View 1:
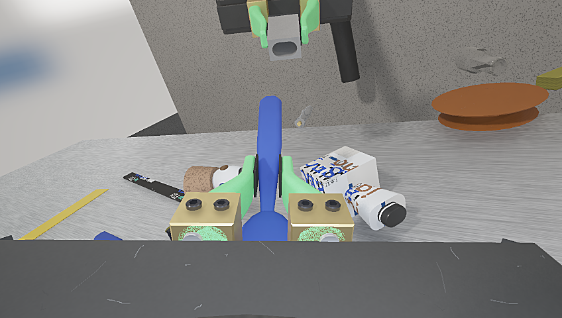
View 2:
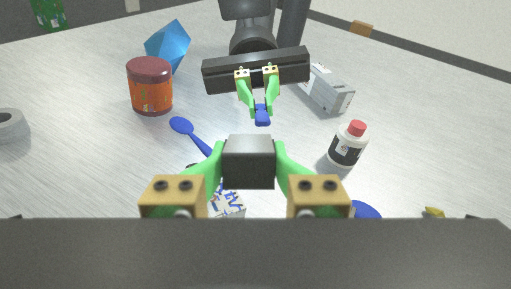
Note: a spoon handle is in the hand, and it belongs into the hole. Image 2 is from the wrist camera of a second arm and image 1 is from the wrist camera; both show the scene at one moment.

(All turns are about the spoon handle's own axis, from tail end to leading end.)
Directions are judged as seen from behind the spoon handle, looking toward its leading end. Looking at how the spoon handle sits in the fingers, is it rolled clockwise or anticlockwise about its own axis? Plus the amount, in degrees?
5° anticlockwise

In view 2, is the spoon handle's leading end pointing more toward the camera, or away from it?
toward
